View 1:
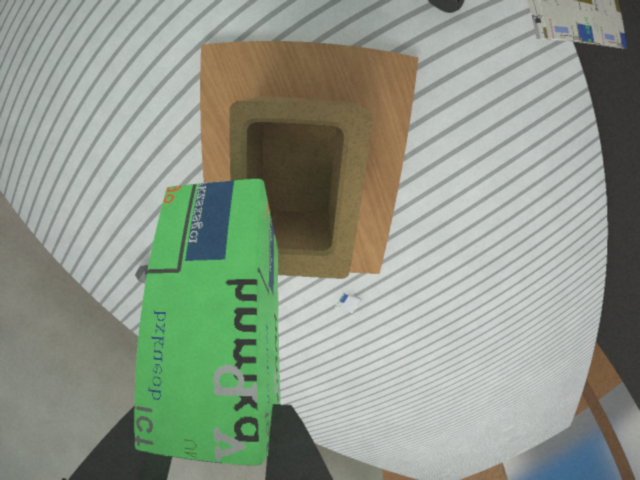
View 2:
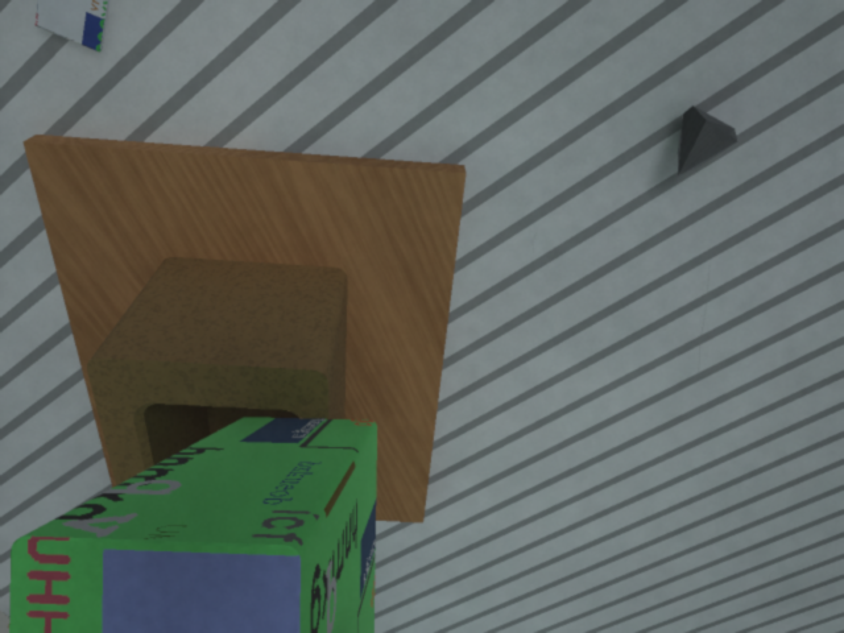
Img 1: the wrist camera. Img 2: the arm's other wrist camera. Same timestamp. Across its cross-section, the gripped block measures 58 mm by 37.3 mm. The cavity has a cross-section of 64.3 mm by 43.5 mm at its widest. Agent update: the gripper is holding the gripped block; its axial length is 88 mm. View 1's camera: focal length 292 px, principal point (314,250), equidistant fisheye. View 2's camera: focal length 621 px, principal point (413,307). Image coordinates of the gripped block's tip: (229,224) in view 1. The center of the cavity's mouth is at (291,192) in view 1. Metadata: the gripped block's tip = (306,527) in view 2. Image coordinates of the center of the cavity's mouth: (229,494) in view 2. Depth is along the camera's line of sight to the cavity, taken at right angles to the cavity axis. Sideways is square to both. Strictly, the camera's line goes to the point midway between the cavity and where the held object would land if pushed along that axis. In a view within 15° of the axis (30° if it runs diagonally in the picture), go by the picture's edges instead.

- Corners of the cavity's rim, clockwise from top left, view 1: (245,122), (345,127), (331,253), (248,248)
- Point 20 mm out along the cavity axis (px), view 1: (288,209)
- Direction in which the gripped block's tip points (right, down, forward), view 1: [-0.05, -0.89, 0.45]
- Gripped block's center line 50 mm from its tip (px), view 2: (246,621)
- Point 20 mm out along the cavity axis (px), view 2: (211,552)
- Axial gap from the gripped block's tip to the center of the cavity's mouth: 1.80 cm
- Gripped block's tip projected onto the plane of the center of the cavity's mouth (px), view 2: (315,476)
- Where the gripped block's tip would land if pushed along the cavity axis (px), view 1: (239,207)
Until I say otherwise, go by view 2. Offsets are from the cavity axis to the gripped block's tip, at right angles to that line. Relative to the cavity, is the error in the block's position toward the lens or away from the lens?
Toward the lens
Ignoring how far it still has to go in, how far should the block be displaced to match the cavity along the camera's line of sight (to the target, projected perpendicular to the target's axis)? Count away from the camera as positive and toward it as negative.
+14.5 mm
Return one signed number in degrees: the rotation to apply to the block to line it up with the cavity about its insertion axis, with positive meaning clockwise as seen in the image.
4.2
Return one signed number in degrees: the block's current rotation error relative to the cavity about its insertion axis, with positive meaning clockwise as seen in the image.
-4.2
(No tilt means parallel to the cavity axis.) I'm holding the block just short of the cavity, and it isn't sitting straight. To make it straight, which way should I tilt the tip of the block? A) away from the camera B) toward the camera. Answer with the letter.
B
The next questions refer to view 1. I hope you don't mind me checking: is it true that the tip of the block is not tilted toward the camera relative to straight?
No
